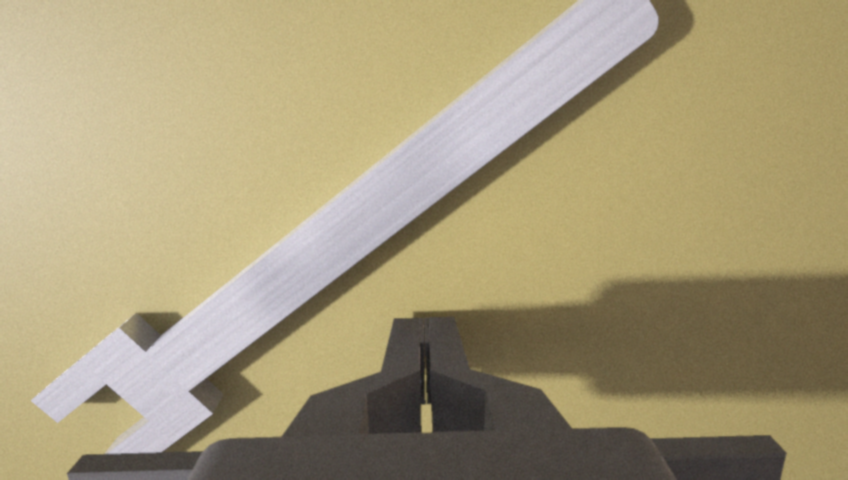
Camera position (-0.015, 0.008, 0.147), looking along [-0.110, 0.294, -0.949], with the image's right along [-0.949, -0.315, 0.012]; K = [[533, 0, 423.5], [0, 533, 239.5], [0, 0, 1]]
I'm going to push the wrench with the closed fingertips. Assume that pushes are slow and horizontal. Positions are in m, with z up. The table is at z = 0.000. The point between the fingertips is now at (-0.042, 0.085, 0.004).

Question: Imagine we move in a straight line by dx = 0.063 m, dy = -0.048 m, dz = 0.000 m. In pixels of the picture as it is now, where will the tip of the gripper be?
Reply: (255, 128)

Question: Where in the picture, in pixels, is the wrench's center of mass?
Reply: (304, 261)

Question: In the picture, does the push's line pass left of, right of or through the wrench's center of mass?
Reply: Right of it

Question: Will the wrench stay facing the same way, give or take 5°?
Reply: No
